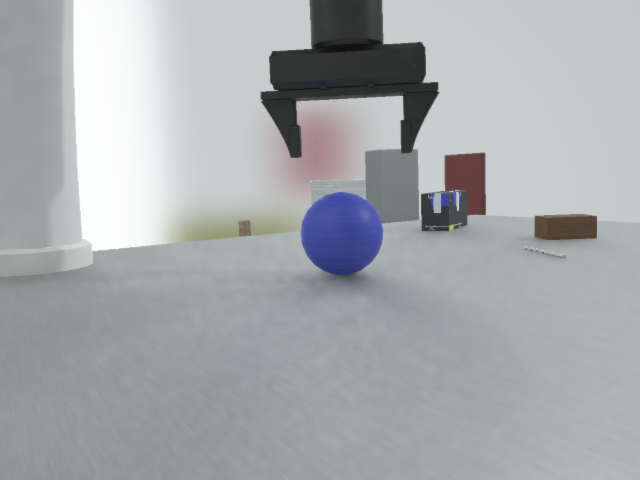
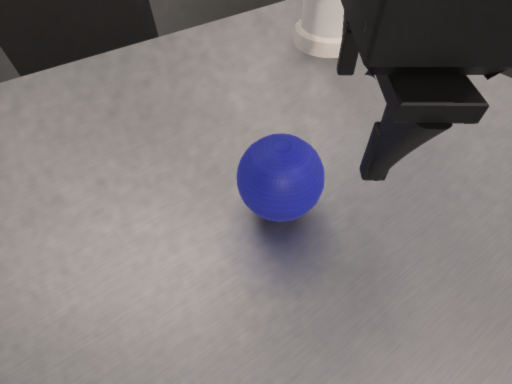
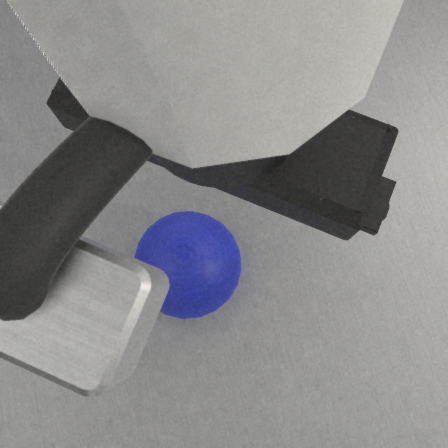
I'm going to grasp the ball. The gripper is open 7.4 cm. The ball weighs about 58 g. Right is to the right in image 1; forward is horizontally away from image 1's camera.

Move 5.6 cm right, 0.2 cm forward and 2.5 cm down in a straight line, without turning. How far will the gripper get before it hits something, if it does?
All the way
